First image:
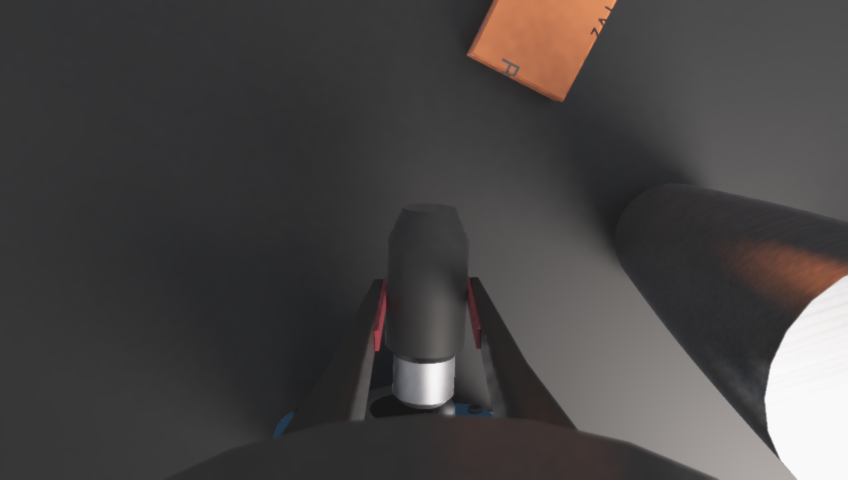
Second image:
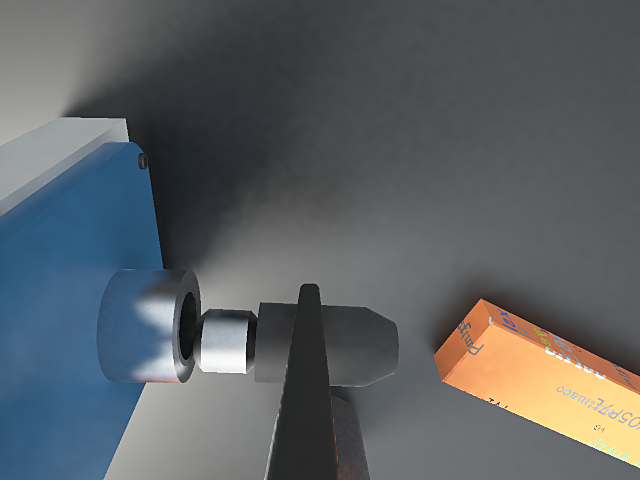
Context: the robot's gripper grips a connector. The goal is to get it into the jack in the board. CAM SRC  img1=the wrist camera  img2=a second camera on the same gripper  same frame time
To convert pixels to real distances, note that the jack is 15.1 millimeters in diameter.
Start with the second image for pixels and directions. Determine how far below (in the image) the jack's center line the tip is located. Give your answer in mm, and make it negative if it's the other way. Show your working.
Tip at x=197, y=339, jack at x=188, y=325
Gap along the axis ≈ 1.3 mm
Pushed straight in, it lands at x=191, y=339
Its miss has a component of 13.8 px toward the bottom of the picture
Scale that way ≈ 4.47 px/mm
Offset = 13.8 / 4.47 = 3.1 mm
So: 3.1
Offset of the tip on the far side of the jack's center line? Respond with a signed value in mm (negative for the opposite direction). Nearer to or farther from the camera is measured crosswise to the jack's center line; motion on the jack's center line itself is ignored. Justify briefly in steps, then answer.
The second image: tip at x=197, y=339, jack at x=188, y=325
The first image: tip at x=422, y=399, jack at x=401, y=407
Let g be the gap along the axis, d the offset away from the second image's camera, and s the offset downward in the second image
s ≈ 3.1 mm
In the second image it looks 2.3 mm out along the axis: 0.97 g + 0.24 d = 2.3
In the first image it looks 5.0 mm across the axis (right is positive): 0.65 d + 0.76 s = 5.0
Solving: g = 1.4 mm, d = 4.1 mm
So: 4.1
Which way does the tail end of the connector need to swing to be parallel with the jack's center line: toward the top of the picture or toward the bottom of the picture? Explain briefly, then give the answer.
Tip at x=197, y=339
30 mm back along its center line: x=326, y=344
If it were straight, that would be at x=326, y=341
The difference has a component of 3.8 px toward the bottom of the picture
At about 4.37 px/mm, that's 3.8 / 4.37 = 0.9 mm
Its tail end leans asin(0.9 / 30) = 2° that way, so its tip points toward the top of the picture
So: Up
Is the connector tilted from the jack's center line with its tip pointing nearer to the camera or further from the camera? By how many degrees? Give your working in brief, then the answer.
If it were straight, the connector would be seen about 77° from end-on
It's seen about 80° from end-on
Its tail end leans 80 - 77 = 3° further from the camera, so its tip points nearer to the camera
So: 3° nearer
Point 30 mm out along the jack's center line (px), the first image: x=398, y=285
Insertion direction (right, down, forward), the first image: [0.02, 0.97, 0.23]
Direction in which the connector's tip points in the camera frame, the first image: [-0.03, 0.98, 0.21]
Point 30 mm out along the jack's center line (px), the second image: x=321, y=327
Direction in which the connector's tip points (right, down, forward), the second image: [-1.00, -0.05, -0.05]
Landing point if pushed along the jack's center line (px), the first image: x=422, y=404
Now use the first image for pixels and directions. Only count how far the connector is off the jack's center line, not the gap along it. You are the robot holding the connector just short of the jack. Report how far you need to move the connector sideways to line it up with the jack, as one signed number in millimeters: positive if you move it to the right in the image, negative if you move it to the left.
-5.0 mm
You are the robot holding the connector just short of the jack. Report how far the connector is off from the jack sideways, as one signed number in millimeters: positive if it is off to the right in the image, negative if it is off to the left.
+5.0 mm
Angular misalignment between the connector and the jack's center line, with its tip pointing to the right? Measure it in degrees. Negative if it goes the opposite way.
-3
